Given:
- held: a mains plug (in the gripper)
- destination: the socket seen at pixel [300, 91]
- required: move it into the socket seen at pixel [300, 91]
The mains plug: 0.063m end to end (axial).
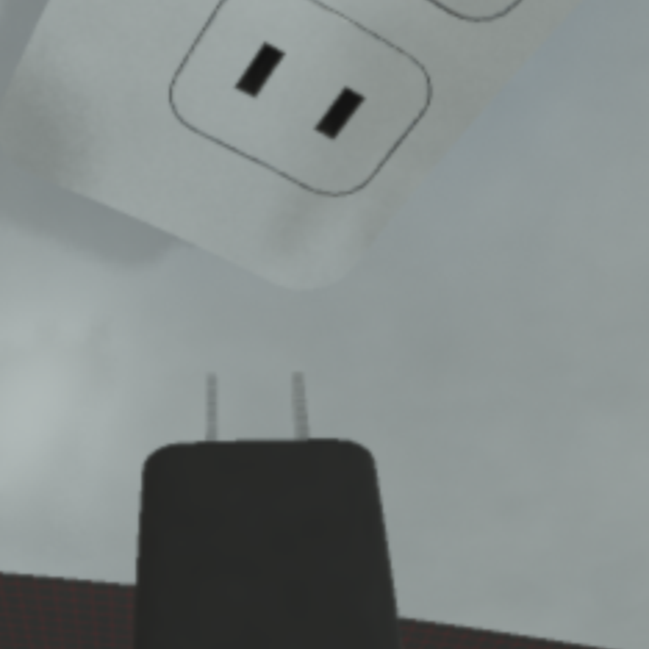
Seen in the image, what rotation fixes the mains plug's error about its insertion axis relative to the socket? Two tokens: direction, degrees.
clockwise 30
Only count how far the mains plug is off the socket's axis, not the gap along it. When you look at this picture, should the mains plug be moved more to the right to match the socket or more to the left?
right
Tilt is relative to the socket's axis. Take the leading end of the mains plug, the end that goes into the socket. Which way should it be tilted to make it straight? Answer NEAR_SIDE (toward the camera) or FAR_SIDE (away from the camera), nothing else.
FAR_SIDE
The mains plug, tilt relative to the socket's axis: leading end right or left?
Left
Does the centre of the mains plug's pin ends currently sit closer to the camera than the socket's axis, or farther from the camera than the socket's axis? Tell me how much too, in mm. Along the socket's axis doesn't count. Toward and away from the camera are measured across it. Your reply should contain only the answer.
Farther, 42.2 mm
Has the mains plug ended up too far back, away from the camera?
Yes
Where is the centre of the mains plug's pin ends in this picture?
[254, 385]
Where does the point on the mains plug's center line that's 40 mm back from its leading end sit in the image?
[264, 601]
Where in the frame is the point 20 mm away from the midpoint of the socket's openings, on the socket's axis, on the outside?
[301, 133]
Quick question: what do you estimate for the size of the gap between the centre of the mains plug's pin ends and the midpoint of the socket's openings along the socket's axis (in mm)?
15.5 mm
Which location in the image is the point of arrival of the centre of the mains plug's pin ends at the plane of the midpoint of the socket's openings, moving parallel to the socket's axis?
[258, 332]
